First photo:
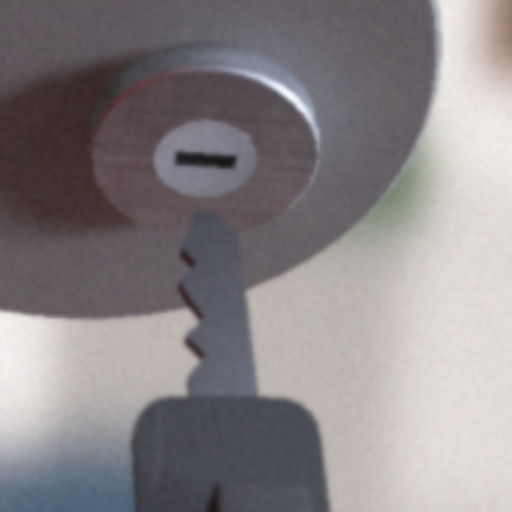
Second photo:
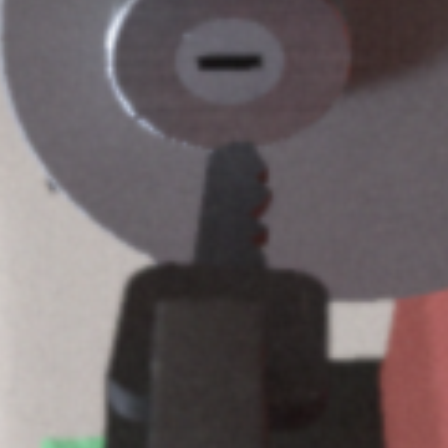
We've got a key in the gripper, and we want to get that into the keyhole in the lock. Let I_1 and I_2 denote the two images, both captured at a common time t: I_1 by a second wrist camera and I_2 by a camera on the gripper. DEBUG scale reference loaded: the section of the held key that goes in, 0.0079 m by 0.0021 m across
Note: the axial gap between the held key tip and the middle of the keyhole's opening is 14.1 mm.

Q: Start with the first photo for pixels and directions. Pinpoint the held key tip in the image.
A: (203, 216)
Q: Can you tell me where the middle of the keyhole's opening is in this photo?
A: (205, 160)
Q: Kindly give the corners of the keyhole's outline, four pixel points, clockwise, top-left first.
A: (175, 150), (237, 155), (234, 169), (173, 165)
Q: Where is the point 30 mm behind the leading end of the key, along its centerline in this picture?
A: (226, 436)
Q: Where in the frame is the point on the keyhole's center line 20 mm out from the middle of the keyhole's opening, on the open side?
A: (212, 264)
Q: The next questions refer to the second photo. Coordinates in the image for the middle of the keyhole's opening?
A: (229, 62)
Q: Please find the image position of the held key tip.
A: (242, 148)
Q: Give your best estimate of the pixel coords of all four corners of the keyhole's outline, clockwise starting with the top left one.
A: (196, 55), (262, 53), (262, 69), (197, 71)
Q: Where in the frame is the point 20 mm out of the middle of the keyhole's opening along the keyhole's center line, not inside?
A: (232, 165)
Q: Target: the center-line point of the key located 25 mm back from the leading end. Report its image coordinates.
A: (229, 272)
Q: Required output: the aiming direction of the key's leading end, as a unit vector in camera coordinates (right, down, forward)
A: [0.11, -0.67, 0.74]
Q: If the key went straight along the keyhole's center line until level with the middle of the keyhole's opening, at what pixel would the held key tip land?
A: (240, 77)
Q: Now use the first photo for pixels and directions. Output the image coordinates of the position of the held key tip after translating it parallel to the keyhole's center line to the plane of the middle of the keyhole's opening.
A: (198, 145)
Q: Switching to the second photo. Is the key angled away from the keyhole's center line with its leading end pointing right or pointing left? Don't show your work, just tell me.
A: Right
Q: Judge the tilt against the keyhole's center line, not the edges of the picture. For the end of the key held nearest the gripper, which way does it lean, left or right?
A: left
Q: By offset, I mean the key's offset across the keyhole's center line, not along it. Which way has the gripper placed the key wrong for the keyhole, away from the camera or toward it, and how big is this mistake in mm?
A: Away from the camera, 3 mm.
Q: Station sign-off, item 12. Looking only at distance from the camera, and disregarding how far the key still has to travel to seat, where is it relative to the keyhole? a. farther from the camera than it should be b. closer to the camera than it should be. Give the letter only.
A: a
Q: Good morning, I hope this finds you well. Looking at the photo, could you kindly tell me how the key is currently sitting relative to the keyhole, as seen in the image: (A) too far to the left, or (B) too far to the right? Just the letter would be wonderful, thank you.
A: B
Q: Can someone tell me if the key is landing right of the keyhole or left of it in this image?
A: It's landing right of it.
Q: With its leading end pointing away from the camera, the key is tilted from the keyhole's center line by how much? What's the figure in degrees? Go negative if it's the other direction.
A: 10
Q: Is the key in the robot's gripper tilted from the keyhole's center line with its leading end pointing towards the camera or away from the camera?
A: Away
